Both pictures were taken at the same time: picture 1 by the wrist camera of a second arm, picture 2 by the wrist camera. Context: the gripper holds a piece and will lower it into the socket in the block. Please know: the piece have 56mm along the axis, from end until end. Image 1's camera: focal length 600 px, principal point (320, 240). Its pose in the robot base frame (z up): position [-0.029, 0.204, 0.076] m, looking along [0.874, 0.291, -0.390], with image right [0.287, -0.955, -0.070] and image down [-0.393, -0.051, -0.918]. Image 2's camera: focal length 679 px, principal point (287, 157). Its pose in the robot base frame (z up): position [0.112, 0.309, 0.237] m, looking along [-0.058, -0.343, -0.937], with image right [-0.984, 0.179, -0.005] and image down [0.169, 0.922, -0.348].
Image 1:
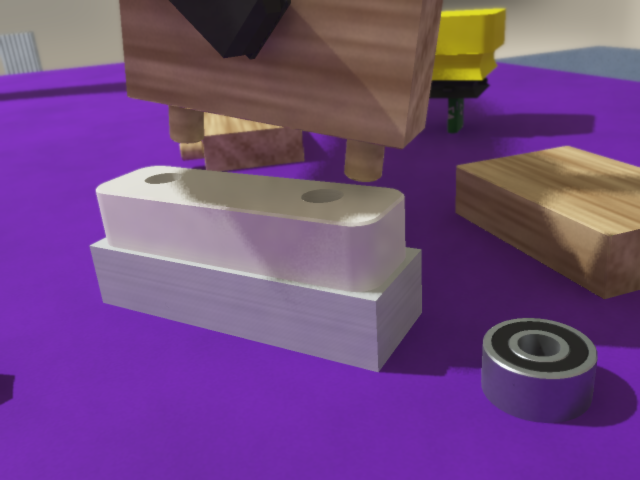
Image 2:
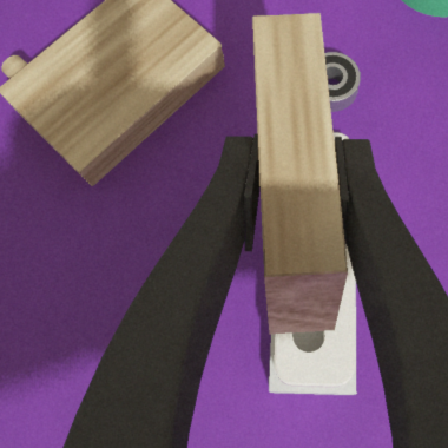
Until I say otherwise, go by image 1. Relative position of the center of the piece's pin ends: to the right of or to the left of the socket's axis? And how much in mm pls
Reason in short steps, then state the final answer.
Lower end at (270, 156), socket at (236, 186)
Gap along the axis ≈ 6.5 mm
Pushed straight in, it lands at (272, 182)
Its miss has a component of 36.3 px to the right
Scale that way ≈ 4.12 px/mm
Offset = 36.3 / 4.12 = 8.8 mm
Final answer: 8.8 mm right

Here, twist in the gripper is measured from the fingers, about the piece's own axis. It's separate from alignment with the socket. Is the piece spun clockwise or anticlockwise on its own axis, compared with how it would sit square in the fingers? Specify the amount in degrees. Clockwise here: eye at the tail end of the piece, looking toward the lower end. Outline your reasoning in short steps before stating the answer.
Across its lower end, its midline runs from (173, 136) to (379, 179)
Square in the fingers, that would run from (179, 134) to (375, 182)
So it's rolled about 5° anticlockwise
Final answer: 5° anticlockwise

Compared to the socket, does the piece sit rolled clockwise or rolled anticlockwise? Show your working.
Across its lower end, its midline runs from (173, 136) to (379, 179)
Matched to the socket, that would run from (179, 134) to (375, 182)
So it's rolled about 5° anticlockwise
Final answer: anticlockwise

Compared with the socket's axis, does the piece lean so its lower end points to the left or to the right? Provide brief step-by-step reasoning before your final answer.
Lower end at (270, 156)
20 mm back along its center line: (272, 72)
If it were straight, that would be at (261, 71)
The difference has a component of 10.6 px to the right
At about 4.42 px/mm, that's 10.6 / 4.42 = 2.4 mm
Its tail end leans asin(2.4 / 20) = 7° that way, so its lower end points to the left
Final answer: left

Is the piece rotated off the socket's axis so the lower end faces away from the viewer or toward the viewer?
away

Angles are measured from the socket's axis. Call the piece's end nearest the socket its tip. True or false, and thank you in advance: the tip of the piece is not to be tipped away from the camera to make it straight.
True
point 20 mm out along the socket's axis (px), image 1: (226, 103)
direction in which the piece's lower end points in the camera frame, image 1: [-0.06, 0.89, 0.46]
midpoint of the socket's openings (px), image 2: (310, 255)
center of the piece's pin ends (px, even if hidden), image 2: (293, 227)
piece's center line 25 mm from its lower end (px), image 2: (294, 190)
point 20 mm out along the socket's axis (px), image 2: (311, 240)
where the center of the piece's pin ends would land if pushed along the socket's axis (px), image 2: (293, 232)

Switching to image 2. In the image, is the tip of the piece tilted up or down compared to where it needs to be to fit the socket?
down

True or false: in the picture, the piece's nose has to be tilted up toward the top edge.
True
